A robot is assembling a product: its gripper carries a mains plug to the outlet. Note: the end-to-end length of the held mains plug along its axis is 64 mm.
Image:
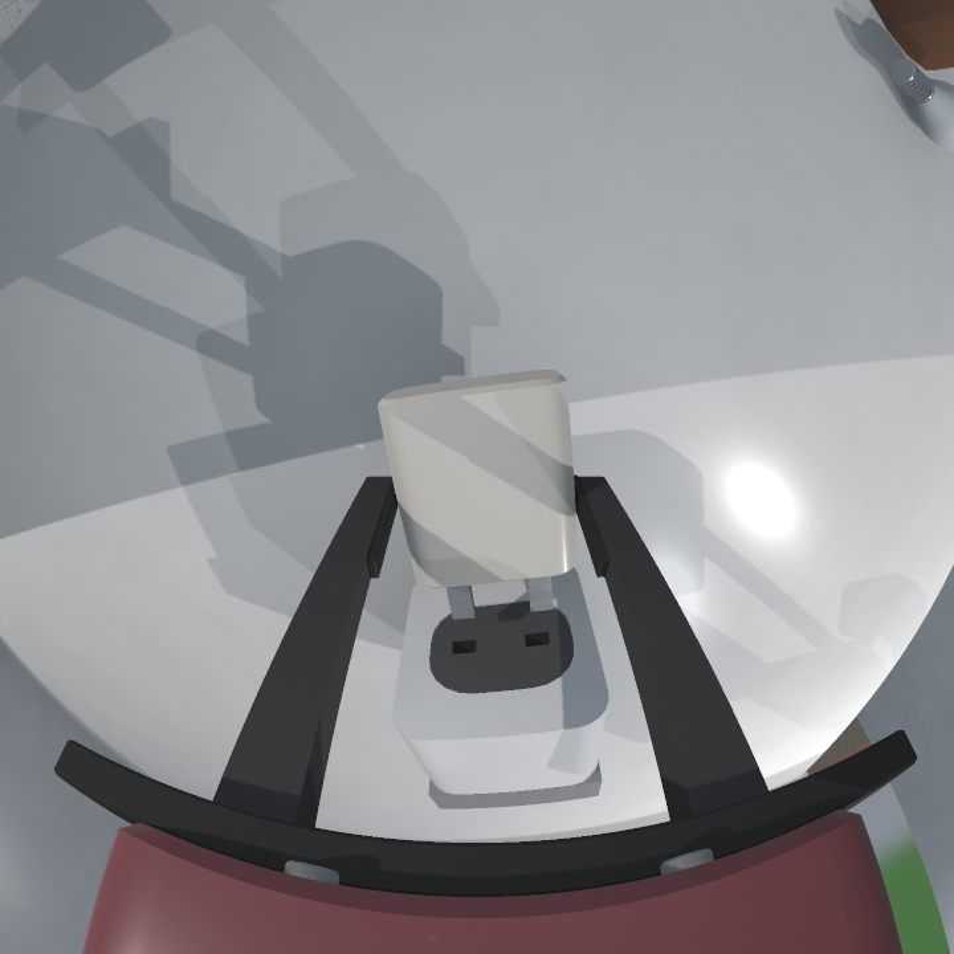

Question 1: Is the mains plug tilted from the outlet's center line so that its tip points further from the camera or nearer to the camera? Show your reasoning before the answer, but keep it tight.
If it were straight, the mains plug would be seen about 43° from end-on
It's seen about 51° from end-on
Its tail end leans 51 - 43 = 8° further from the camera, so its tip points nearer to the camera
=> nearer
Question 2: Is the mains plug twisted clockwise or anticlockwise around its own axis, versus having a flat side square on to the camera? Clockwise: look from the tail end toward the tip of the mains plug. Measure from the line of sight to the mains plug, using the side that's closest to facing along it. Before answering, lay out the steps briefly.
Across its tip, its midline runs from (453, 616) to (552, 606)
Square to the camera, that would run from (453, 618) to (551, 604)
So it's rolled about 3° clockwise
=> clockwise
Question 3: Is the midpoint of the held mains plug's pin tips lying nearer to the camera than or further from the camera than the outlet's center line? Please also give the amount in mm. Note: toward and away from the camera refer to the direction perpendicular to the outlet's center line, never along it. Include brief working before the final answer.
Tip at (502, 611), outlet at (500, 643)
Gap along the axis ≈ 11.7 mm
Pushed straight in, it lands at (506, 637)
Its miss has a component of 4.9 px further from the camera
Scale that way ≈ 2.52 px/mm
Offset = 4.9 / 2.52 = 1.9 mm
=> further, 1.9 mm
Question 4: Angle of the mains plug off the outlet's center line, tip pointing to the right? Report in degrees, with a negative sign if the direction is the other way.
-1
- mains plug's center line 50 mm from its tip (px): (479, 441)
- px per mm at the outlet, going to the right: 3.4
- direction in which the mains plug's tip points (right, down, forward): [0.14, 0.93, 0.34]
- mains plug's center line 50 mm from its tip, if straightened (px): (476, 453)
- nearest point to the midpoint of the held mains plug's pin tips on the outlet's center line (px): (495, 618)
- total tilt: 8 deg
